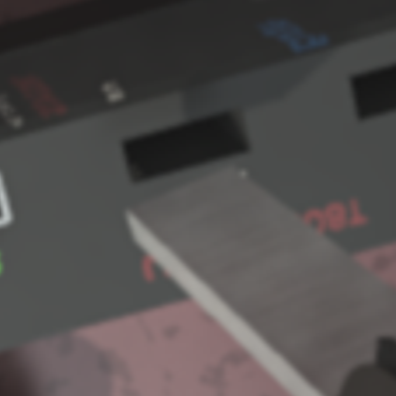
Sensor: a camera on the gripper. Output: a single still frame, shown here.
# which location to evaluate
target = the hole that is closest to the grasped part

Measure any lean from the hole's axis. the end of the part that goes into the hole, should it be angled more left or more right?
right

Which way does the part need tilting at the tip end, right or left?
Right

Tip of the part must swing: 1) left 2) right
2

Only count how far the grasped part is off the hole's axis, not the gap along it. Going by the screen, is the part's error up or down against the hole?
The error is down on the screen.

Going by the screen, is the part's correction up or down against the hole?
The correction is up on the screen.

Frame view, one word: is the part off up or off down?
down

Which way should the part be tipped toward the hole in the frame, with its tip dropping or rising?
dropping

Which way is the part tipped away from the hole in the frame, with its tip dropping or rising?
rising

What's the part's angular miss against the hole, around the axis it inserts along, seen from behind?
5 degrees counterclockwise

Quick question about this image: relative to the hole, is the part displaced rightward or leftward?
It's displaced leftward.
